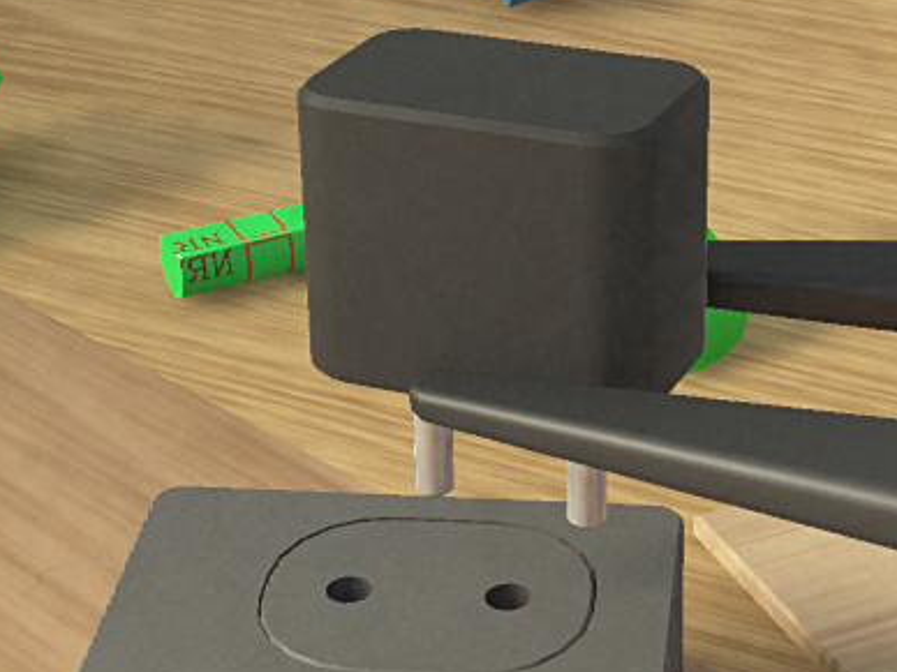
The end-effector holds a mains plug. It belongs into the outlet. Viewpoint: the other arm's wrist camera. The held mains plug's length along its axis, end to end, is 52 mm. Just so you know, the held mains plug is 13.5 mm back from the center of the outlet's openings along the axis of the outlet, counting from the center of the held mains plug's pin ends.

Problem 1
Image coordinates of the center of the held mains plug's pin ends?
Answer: (510, 505)

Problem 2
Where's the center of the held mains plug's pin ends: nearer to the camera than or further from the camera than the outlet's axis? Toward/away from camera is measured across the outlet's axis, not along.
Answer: Nearer

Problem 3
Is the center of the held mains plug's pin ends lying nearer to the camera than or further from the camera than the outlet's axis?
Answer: Nearer

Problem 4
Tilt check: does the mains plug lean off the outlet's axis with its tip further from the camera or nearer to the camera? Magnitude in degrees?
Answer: 4 degrees nearer

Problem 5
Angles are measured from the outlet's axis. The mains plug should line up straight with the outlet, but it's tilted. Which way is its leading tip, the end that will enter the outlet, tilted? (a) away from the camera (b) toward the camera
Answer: b

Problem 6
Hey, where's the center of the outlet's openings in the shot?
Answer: (427, 593)

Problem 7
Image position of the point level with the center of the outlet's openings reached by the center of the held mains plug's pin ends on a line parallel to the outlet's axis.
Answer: (513, 601)

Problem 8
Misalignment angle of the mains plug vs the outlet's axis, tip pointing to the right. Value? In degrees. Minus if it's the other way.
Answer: -1

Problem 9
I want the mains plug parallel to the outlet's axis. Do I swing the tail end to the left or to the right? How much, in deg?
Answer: 1 degree left

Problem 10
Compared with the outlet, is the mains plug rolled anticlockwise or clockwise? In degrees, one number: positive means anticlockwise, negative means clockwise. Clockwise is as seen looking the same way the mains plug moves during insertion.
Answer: -17

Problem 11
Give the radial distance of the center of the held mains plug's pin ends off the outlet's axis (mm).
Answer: 10.3
